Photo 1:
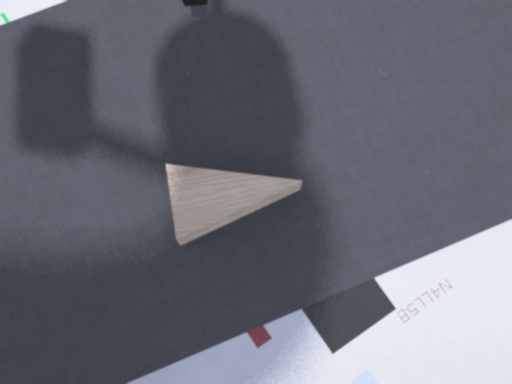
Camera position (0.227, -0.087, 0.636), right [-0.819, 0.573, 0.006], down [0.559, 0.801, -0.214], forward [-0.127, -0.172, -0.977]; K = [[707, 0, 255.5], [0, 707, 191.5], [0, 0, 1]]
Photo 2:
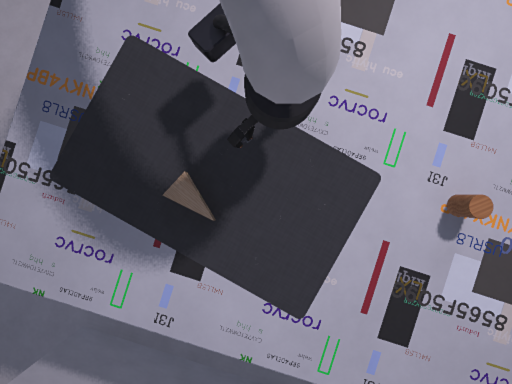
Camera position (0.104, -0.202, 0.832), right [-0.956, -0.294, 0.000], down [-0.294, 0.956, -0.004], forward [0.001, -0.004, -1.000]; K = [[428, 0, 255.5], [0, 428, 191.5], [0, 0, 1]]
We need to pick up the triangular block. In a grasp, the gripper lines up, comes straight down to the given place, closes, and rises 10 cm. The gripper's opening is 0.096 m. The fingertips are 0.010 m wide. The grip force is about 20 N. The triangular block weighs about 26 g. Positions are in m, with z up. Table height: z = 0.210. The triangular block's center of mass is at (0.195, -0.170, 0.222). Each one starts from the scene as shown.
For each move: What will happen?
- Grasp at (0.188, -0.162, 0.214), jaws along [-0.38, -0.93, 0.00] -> It's held firmly, and lifts cleanly.
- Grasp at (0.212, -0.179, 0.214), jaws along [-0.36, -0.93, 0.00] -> It's held firmly, and lifts cleanly.
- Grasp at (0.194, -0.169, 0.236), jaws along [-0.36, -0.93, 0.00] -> A finger catches its edge, and pushes it aside.
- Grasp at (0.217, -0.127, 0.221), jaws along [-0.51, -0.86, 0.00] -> A finger hits the triangular block on the way in.
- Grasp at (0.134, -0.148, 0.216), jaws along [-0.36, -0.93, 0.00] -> The fingers miss it, and close on air.
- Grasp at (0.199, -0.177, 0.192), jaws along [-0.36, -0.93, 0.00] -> A finger hits the table on the way in.
